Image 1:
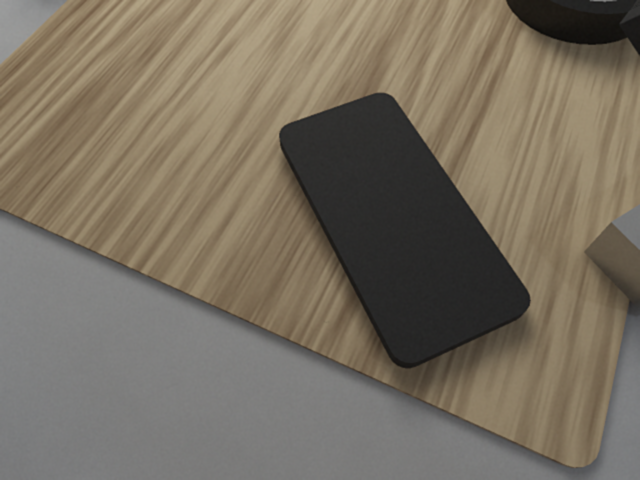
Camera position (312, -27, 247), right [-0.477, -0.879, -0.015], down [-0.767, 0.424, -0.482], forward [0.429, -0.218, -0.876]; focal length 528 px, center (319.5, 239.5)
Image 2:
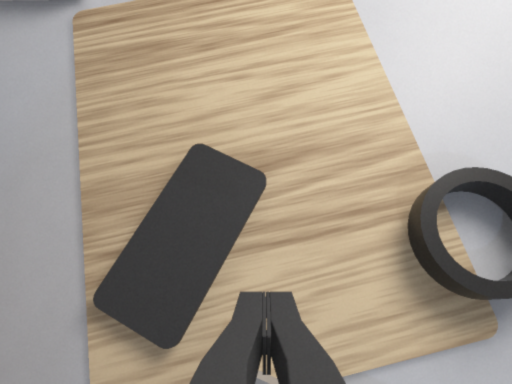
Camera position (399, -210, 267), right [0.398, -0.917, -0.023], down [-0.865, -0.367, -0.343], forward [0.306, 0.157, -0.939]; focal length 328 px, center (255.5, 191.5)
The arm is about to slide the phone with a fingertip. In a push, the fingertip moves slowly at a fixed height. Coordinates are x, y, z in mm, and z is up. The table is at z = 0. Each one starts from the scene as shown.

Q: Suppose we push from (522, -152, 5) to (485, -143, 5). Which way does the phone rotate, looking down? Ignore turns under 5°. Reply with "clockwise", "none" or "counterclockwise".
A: none

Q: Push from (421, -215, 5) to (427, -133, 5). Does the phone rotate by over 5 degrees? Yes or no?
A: No

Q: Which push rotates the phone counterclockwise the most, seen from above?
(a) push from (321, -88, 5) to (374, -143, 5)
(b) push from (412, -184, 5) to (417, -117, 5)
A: (a)

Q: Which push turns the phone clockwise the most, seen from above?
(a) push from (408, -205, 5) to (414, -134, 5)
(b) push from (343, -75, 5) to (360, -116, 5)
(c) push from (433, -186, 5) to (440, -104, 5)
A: (a)
